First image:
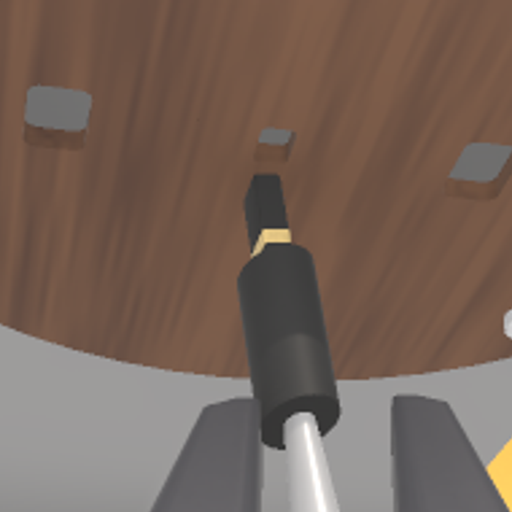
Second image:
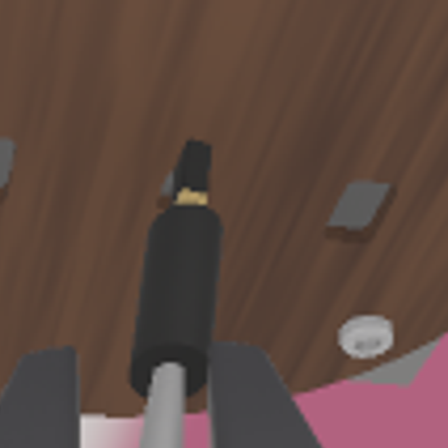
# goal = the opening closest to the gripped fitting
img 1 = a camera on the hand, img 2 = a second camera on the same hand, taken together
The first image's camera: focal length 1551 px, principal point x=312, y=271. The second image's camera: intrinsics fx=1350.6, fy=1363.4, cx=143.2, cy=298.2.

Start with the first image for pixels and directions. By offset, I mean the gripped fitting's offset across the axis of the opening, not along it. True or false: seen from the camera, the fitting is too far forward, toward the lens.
False
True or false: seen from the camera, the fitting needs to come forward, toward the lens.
True
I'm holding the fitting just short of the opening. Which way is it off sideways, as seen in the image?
Left.
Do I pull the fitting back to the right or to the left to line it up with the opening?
right
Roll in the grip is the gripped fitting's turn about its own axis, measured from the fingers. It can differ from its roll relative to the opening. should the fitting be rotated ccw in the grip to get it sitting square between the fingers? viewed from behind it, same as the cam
yes
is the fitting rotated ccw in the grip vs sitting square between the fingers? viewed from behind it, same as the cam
no
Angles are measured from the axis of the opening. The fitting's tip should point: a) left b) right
b
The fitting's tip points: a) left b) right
a
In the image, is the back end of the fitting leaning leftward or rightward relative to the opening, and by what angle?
Rightward, 9°
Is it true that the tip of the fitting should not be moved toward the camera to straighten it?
No
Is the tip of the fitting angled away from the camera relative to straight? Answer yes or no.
yes
